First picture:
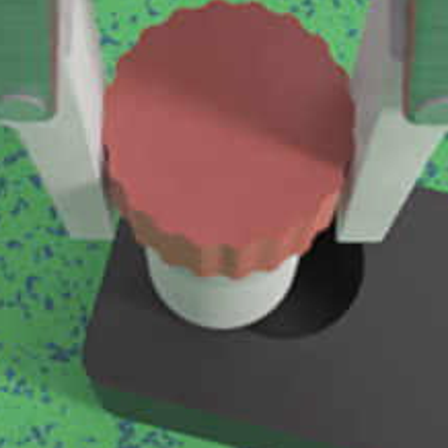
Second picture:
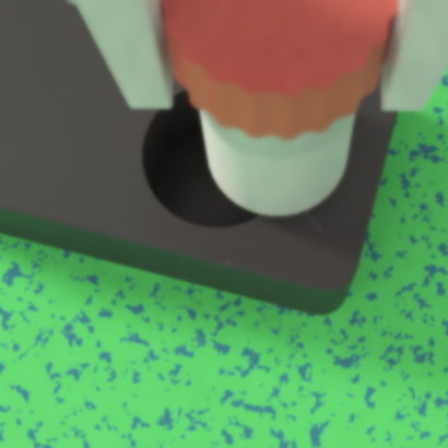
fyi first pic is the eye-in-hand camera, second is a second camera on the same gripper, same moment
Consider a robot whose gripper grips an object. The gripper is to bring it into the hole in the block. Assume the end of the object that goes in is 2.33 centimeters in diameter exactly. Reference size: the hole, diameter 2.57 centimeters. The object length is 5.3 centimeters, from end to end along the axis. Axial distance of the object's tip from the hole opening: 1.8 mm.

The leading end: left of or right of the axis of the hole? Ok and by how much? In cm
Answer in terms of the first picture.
left, 1.01 cm

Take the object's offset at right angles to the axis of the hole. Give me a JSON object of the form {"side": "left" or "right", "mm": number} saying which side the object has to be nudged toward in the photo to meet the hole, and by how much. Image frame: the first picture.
{"side": "right", "mm": 10.1}

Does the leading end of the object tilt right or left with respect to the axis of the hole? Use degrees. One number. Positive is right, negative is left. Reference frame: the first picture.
-1

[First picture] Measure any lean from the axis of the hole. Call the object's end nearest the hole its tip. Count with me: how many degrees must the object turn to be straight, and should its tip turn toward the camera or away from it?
3 degrees, toward the camera.

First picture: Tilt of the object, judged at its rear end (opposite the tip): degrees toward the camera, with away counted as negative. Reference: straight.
3°
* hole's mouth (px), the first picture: (284,261)
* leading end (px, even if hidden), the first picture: (221,257)
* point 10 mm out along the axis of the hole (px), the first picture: (288,239)
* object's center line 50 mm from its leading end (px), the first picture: (228,133)
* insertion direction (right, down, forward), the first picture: [0.01, 0.17, 0.99]
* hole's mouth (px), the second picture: (217,154)
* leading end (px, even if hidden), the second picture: (277,151)
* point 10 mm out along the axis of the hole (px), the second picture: (214,134)
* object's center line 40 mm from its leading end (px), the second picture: (278,37)
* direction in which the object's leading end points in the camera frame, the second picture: [0.02, 0.23, 0.97]
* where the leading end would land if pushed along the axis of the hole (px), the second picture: (277,154)
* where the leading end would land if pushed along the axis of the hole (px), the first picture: (221,261)
